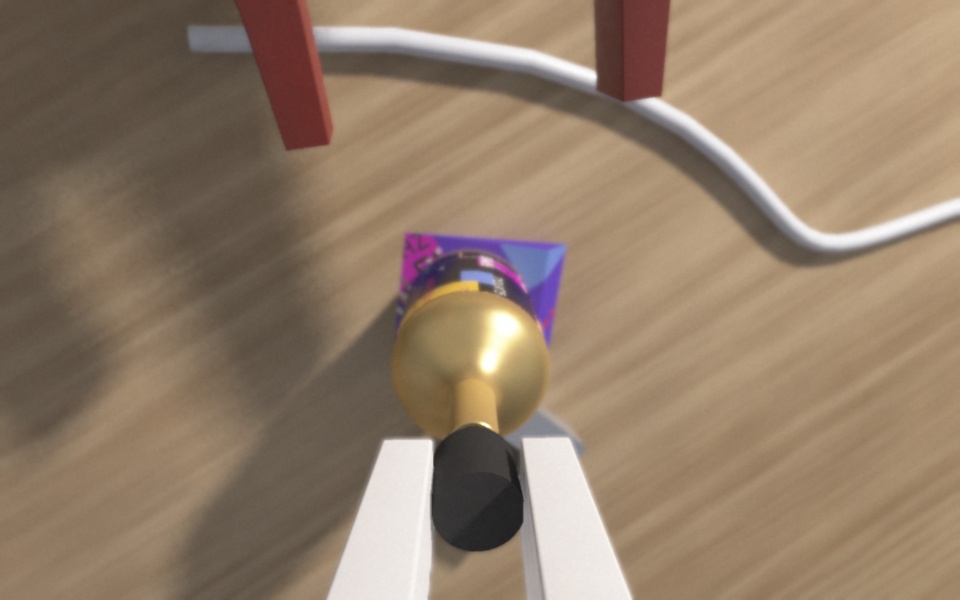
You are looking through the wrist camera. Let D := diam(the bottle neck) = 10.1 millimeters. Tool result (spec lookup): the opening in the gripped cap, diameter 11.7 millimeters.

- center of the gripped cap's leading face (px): (473, 462)
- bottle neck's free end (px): (473, 445)
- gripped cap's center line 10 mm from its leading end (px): (477, 496)
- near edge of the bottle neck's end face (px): (472, 422)
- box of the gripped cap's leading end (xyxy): [432, 426, 513, 498]
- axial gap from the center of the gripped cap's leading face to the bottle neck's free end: 9.9 mm
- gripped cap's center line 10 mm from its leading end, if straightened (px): (474, 496)
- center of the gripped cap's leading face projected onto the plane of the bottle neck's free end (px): (472, 434)
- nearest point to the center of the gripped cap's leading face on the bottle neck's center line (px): (474, 474)
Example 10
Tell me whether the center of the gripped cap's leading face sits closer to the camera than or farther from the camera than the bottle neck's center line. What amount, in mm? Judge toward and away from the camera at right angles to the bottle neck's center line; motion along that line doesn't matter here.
closer, 2.4 mm
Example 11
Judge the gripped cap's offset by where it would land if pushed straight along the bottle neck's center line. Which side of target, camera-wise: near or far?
Near.
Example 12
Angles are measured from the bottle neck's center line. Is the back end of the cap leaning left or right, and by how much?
Right, 2°
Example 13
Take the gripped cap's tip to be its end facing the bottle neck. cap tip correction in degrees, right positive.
2
